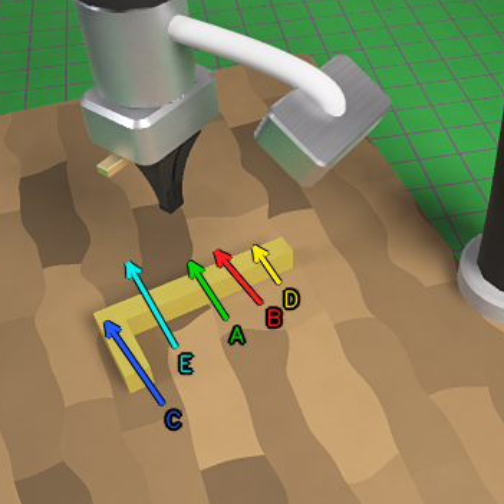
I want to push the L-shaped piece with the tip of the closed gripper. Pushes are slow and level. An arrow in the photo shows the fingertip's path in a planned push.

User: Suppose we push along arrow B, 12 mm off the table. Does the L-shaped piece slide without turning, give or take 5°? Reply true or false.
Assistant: false
